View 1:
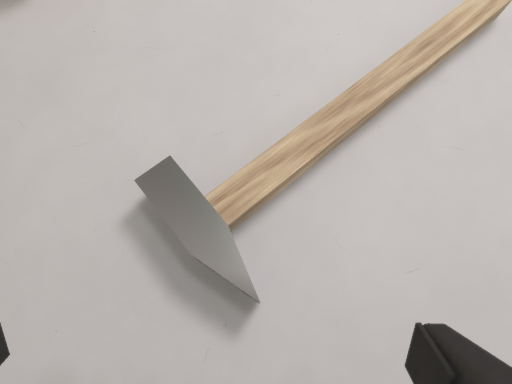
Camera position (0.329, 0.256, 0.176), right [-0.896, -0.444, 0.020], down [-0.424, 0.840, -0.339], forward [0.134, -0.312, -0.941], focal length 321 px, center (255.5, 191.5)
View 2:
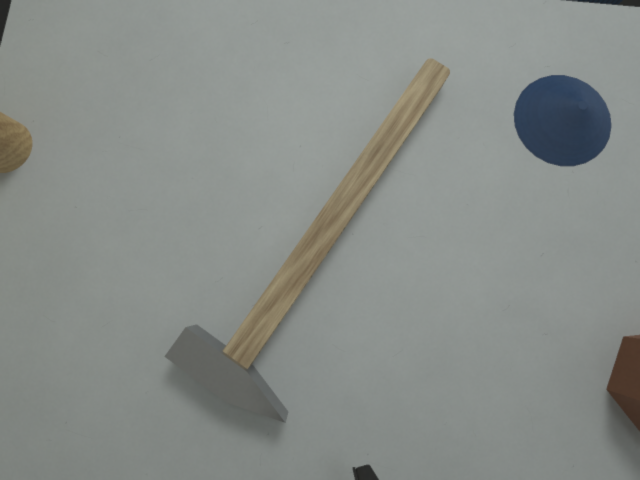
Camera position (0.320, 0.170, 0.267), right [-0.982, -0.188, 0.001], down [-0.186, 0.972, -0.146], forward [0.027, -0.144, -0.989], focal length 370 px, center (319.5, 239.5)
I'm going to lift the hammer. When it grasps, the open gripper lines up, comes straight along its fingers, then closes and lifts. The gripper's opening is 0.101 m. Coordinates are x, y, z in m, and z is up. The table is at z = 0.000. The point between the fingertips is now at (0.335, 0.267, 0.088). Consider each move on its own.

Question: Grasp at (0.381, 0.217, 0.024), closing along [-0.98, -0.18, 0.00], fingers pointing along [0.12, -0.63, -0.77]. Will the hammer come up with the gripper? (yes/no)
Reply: no

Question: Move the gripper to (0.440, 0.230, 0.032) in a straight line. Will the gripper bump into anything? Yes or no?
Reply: No

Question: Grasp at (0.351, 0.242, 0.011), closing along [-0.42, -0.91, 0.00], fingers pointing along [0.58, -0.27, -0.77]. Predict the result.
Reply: It's held firmly, and lifts cleanly.

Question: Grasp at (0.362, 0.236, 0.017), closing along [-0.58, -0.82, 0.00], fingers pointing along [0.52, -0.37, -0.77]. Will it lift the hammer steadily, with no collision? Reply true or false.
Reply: true

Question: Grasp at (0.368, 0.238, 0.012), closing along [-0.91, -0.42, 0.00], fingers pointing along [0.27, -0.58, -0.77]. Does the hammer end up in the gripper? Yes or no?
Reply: Yes
